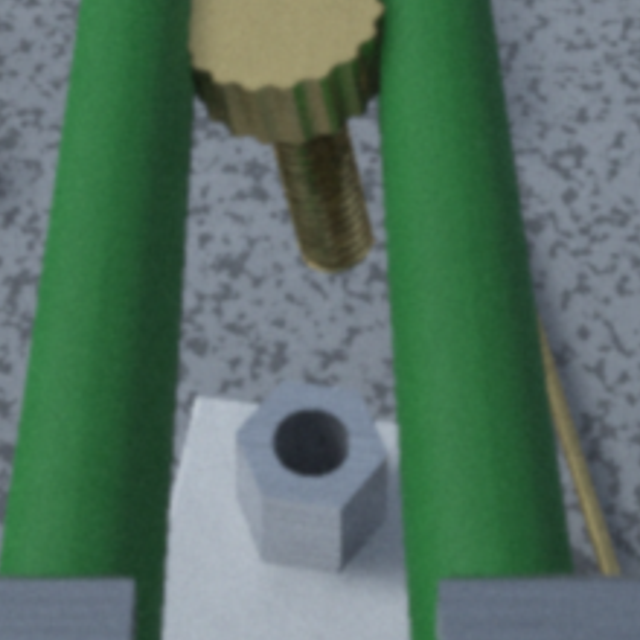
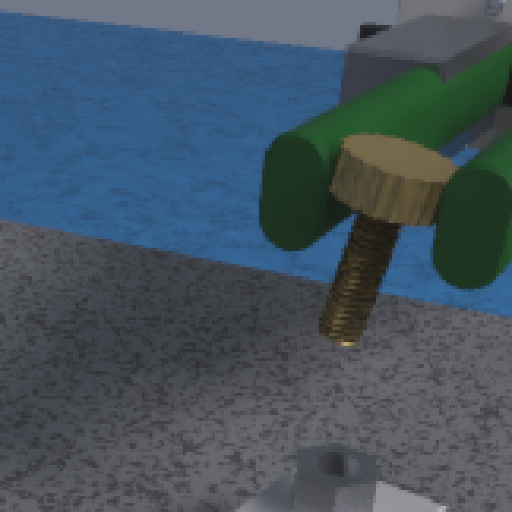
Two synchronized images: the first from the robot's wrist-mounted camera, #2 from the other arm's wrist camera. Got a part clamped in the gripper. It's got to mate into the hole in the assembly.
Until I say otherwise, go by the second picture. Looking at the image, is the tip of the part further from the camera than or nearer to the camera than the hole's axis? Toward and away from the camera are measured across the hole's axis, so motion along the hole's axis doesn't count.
nearer
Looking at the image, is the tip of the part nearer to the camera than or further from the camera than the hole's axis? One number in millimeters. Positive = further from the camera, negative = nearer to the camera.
-2.5
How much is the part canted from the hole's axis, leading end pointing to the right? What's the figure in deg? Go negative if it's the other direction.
-10.1
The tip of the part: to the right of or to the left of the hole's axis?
left
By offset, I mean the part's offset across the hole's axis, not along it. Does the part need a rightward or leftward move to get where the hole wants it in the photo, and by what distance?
Rightward, 3.3 mm
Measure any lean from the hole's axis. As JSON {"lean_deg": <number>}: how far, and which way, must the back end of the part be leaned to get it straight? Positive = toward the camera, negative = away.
{"lean_deg": -2.4}
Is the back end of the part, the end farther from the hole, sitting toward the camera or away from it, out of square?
Toward the camera
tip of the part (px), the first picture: (336, 244)
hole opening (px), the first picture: (311, 442)
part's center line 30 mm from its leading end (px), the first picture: (283, 27)
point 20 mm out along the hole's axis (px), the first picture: (312, 316)
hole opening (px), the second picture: (337, 464)
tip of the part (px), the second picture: (338, 334)
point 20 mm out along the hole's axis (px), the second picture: (352, 367)
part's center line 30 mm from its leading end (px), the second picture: (398, 166)
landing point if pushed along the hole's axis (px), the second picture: (318, 468)
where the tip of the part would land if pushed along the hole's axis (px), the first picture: (333, 415)
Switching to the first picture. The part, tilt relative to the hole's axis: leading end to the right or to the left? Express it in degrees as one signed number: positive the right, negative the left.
10.3
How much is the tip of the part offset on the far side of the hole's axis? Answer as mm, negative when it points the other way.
3.4
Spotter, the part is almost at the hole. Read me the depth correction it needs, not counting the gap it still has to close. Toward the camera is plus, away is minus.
+3.4 mm
